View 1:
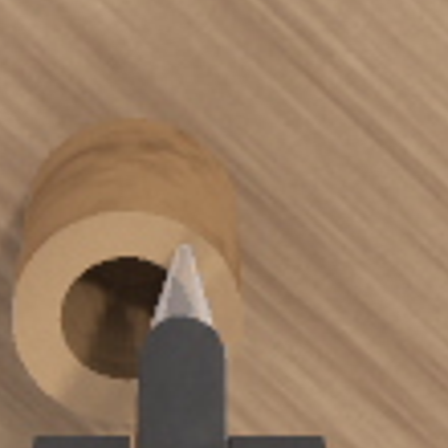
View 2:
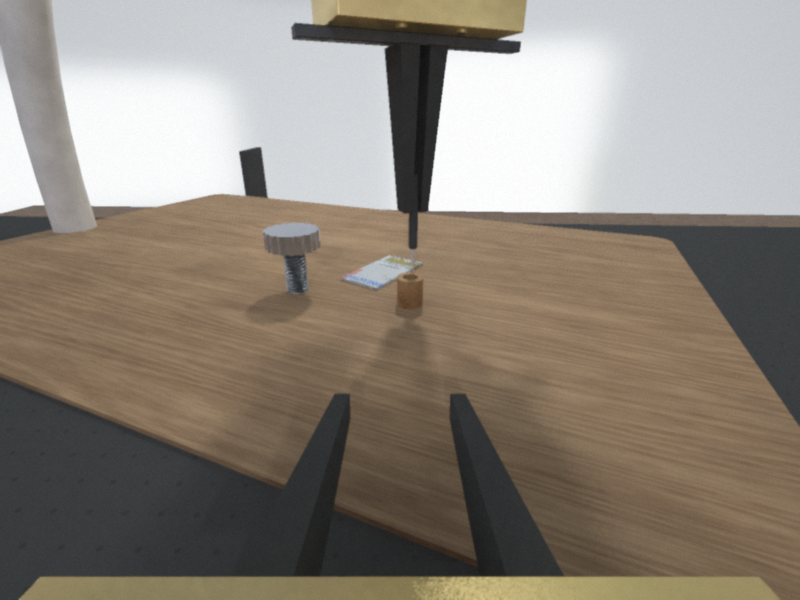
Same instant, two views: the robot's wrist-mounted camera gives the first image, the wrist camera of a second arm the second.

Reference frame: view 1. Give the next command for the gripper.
Move the held dropper 4.3 mm to the left and 6.0 mm away from the viewer. Then guide it straight in.
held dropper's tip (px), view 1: (183, 249)
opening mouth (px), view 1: (127, 318)
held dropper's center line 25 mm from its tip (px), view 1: (181, 396)
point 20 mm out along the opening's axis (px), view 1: (121, 442)
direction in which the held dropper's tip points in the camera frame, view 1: [0.01, -0.24, 0.97]
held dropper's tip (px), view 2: (412, 273)
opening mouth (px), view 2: (410, 277)
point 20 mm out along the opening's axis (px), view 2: (410, 248)
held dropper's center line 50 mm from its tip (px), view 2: (413, 200)
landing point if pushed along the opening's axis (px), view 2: (412, 273)
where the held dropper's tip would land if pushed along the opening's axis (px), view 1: (183, 248)
